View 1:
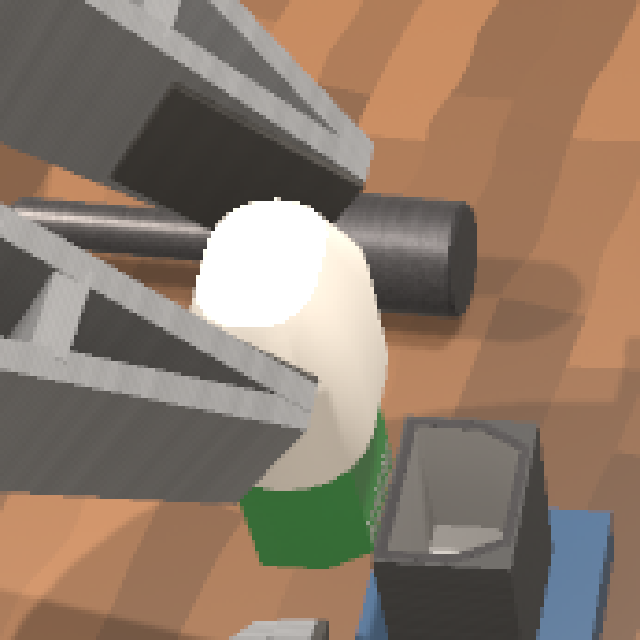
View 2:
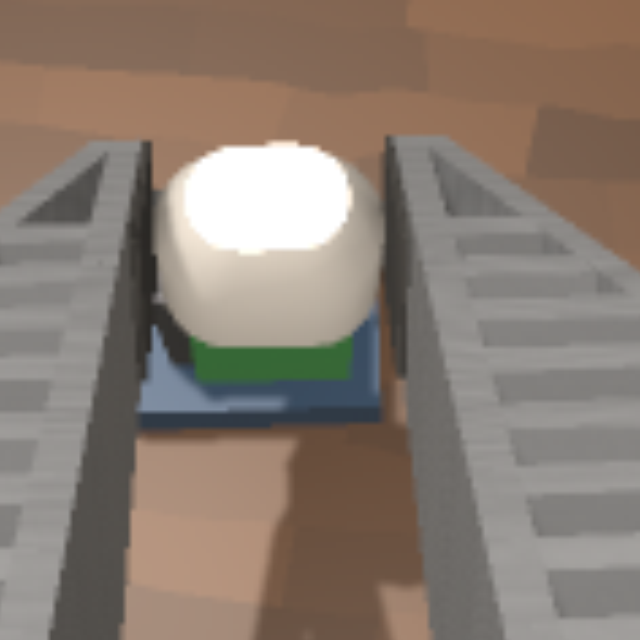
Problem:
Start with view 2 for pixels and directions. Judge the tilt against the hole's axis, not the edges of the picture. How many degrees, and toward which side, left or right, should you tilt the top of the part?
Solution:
4 degrees, left

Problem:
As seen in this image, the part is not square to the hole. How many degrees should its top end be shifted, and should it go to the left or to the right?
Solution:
4 degrees, to the left

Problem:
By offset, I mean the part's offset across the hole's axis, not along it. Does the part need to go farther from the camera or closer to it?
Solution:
Farther from the camera, by 11.8 mm.

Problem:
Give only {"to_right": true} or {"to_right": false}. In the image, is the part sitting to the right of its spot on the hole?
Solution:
{"to_right": true}

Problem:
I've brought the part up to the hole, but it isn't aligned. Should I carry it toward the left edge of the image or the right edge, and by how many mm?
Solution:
The left edge, 1.7 mm

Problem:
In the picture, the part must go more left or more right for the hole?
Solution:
More left
